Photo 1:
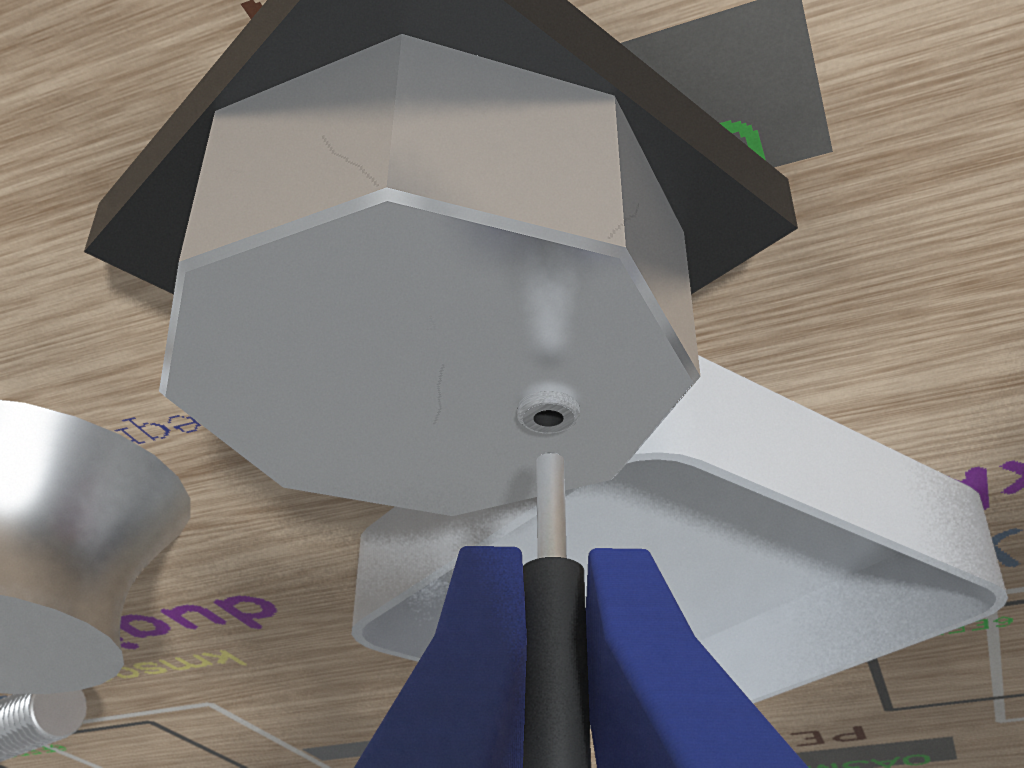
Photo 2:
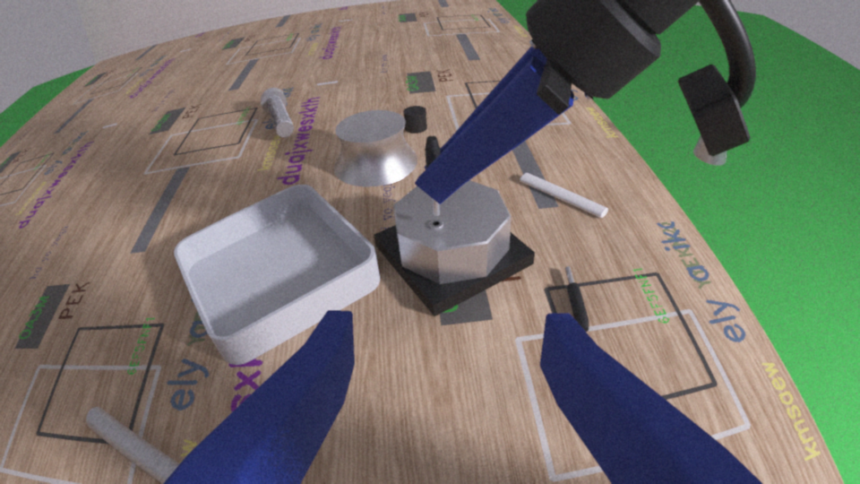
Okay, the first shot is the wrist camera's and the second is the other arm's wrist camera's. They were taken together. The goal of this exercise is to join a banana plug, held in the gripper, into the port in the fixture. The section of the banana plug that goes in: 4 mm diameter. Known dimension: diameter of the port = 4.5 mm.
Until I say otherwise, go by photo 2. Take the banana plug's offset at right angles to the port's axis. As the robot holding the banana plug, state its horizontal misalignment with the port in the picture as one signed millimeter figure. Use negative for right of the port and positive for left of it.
-0.7 mm
